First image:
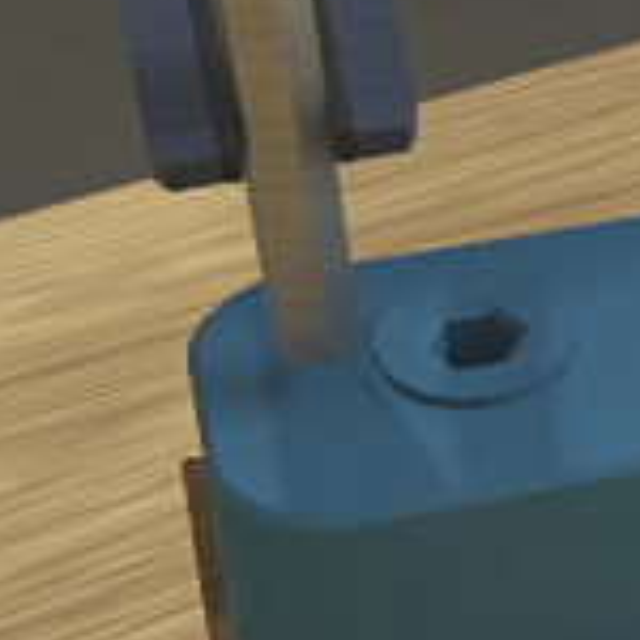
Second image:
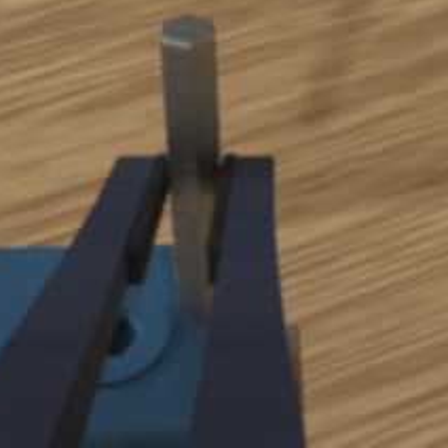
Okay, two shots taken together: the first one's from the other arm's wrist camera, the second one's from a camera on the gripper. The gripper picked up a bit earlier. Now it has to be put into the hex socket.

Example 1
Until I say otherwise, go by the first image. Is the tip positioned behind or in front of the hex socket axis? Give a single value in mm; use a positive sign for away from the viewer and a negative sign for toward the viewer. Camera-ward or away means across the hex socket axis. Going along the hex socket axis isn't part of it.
-2
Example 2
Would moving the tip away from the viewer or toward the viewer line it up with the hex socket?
Away
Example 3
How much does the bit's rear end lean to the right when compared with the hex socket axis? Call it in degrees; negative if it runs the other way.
-1.4
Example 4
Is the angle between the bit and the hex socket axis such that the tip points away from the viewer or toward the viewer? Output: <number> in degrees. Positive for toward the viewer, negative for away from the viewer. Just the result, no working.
-2.4
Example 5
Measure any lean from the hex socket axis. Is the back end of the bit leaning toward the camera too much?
Yes
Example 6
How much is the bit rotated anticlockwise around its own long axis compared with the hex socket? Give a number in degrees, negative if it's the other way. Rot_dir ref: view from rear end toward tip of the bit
-19.6
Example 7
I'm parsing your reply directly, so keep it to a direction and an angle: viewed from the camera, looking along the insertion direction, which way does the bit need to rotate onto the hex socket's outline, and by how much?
counterclockwise 19.6°
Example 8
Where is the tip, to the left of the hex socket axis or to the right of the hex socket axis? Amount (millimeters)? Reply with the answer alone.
Left, 12 mm
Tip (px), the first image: (318, 344)
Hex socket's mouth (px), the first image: (473, 335)
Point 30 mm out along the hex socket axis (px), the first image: (446, 12)
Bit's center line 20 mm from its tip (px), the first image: (284, 138)
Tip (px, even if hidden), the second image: (202, 311)
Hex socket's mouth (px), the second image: (110, 332)
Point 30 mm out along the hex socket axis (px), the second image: (80, 151)
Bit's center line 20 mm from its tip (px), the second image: (195, 189)
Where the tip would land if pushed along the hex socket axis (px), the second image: (203, 325)
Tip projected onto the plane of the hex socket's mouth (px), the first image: (322, 368)
